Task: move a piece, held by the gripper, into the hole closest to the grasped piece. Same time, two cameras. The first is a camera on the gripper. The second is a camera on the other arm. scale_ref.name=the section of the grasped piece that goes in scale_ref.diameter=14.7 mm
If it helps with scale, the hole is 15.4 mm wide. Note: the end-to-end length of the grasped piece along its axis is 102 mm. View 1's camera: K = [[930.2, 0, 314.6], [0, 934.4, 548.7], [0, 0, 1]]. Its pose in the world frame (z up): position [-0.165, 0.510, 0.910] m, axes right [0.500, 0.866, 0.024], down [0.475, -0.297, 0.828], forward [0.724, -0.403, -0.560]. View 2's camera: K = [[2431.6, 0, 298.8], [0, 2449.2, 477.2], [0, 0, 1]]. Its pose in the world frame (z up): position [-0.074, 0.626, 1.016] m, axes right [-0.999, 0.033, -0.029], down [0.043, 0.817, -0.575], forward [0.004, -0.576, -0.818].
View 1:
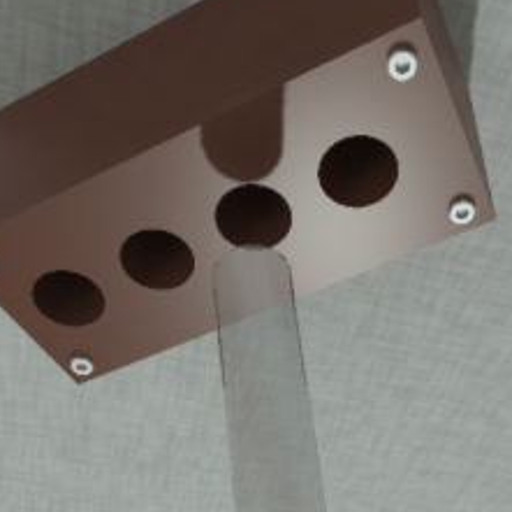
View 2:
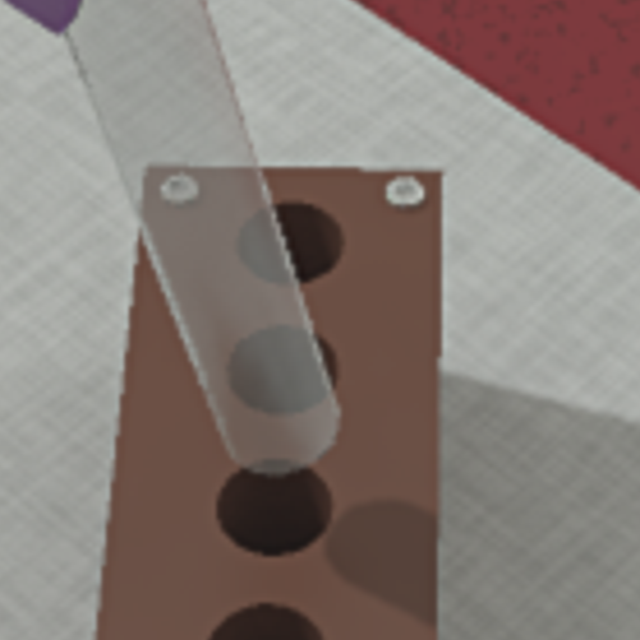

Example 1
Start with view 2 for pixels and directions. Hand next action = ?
Swing the piece's tail end 9.8° right, pivoting on its tip. Shift the piece 1.6 mm left and 0.8 mm farther from the camera. Then guide it straight in.

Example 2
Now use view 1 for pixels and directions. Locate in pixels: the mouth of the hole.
(253, 218)

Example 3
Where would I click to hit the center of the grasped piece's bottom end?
(250, 271)

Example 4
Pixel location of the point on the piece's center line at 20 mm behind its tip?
(261, 358)

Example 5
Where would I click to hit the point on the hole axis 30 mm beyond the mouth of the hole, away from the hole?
(251, 324)

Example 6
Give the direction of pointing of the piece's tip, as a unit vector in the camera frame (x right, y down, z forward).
[-0.13, -0.89, 0.44]

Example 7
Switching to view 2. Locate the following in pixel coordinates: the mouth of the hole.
(274, 506)

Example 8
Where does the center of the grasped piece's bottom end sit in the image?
(282, 429)

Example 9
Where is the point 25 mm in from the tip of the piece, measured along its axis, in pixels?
(239, 308)

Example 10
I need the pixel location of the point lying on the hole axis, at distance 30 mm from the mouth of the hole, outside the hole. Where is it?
(265, 366)

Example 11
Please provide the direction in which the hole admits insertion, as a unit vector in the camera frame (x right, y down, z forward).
[0.03, 0.57, 0.82]

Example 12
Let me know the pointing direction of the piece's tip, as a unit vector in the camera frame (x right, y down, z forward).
[0.20, 0.54, 0.82]

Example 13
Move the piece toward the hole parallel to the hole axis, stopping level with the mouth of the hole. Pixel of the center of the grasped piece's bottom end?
(287, 511)

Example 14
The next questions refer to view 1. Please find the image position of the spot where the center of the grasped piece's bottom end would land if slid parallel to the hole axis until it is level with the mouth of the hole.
(252, 210)

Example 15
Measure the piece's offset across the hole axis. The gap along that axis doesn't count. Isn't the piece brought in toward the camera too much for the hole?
Yes

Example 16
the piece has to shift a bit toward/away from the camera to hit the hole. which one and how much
away, 1.8 mm

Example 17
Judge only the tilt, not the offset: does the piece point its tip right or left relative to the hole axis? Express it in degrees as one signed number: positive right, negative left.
-6.4

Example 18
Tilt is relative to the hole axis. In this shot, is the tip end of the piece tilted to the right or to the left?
It's tilted to the left.
